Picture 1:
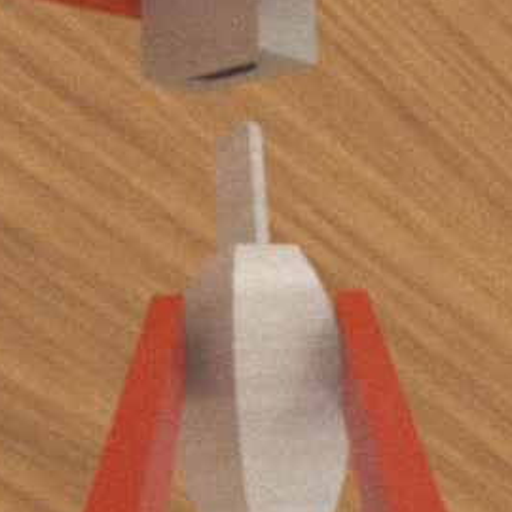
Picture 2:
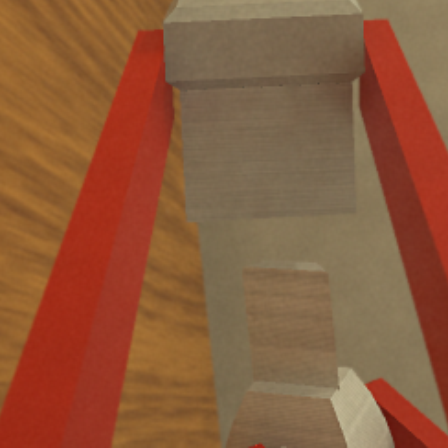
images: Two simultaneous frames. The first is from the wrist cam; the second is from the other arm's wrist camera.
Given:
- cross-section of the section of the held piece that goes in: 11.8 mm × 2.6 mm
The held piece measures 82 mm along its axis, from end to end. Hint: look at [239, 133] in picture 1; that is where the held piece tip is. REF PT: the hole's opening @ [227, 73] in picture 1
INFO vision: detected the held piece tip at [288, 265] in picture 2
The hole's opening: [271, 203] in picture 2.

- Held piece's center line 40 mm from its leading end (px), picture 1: [260, 456]
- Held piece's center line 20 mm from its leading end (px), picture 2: [302, 413]
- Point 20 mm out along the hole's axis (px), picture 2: [277, 354]
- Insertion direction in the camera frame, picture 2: [-0.04, -0.99, -0.10]
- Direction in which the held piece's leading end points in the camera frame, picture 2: [-0.09, -0.99, -0.11]
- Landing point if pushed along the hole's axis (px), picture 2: [285, 202]
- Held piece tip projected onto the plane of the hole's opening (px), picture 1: [238, 70]
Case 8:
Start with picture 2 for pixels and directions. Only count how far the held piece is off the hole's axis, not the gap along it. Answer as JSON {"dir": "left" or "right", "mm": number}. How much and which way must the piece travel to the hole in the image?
{"dir": "left", "mm": 2}
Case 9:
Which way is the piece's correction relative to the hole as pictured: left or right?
Left
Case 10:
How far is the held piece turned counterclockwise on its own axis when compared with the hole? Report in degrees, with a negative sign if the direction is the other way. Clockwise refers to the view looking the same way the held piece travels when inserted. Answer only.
+23
